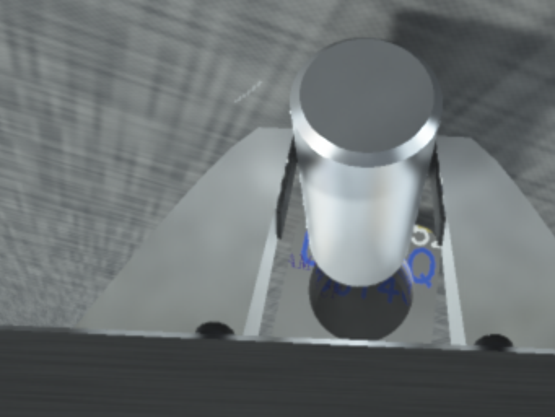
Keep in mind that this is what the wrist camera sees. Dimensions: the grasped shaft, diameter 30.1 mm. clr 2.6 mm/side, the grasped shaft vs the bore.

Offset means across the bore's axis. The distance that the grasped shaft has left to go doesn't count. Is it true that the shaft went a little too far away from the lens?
Yes
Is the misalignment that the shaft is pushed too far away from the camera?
Yes
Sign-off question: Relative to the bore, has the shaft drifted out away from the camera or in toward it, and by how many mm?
Out away from the camera, 7 mm
